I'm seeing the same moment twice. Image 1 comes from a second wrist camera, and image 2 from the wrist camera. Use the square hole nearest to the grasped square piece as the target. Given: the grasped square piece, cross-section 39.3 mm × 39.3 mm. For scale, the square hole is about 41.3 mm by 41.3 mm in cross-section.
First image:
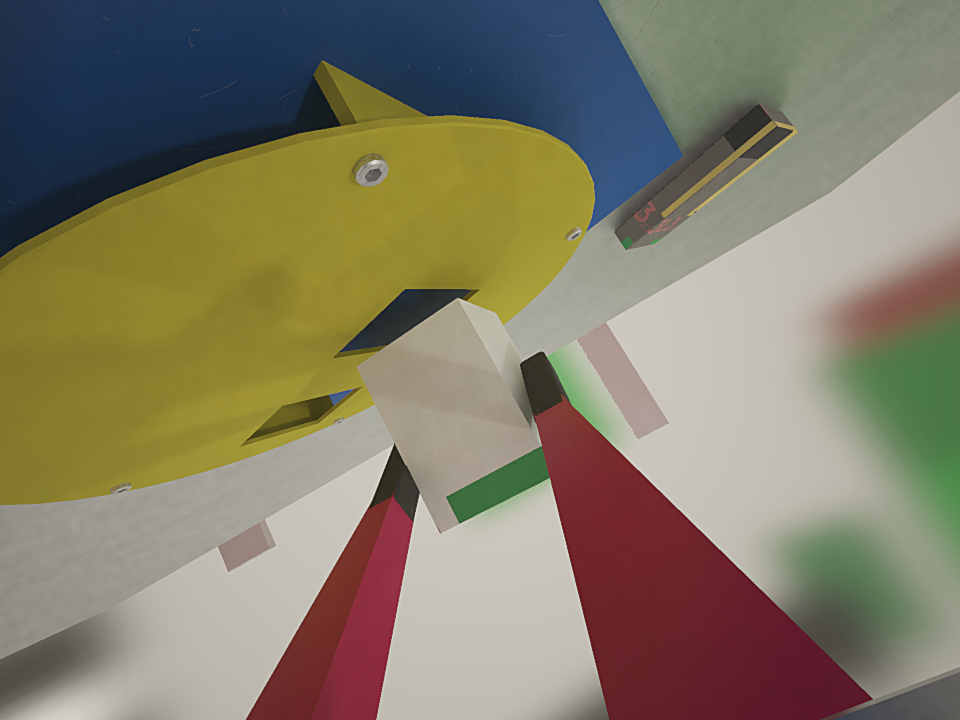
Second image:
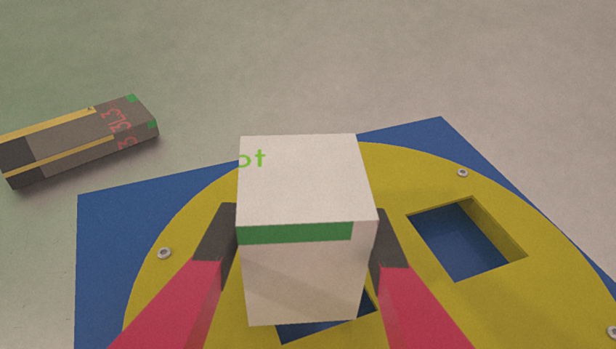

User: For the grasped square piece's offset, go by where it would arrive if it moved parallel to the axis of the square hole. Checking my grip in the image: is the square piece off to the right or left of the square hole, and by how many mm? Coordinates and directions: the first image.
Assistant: Right, 5 mm

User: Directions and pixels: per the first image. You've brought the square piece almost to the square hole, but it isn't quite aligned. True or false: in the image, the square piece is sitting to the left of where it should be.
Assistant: False

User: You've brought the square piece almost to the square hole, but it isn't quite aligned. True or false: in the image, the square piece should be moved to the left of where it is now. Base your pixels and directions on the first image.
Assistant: True

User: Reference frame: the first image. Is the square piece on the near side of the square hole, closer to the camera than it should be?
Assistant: Yes
